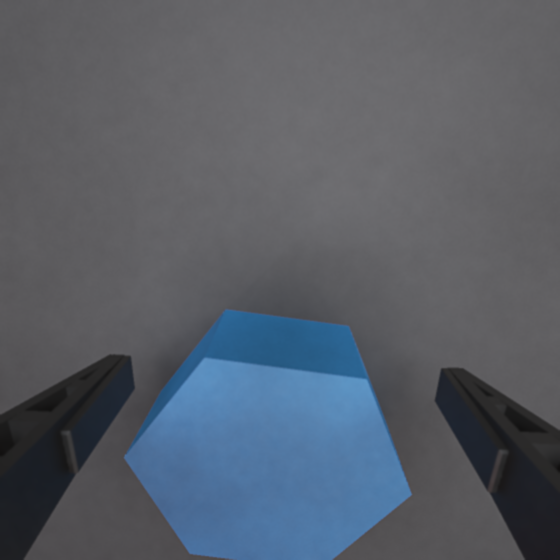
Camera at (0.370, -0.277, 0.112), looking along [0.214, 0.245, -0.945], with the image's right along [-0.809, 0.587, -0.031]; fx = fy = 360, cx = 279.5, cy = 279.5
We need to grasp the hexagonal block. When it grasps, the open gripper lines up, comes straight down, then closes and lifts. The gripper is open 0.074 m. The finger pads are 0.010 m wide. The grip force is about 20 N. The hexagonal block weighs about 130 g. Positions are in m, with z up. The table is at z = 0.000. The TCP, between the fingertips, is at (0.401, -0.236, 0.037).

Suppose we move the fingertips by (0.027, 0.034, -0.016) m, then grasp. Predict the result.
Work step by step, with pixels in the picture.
Open fingertips: (165, 459) and (393, 470)
Their height above the table: 0.021 m
Way in: a finger hits the hexagonal block at (408, 486).
Answer: A finger hits the hexagonal block on the way in.

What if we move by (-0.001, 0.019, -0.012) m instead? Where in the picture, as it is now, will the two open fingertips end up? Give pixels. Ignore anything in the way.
(198, 393) and (456, 404)

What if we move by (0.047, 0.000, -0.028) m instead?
(70, 392) and (282, 401)
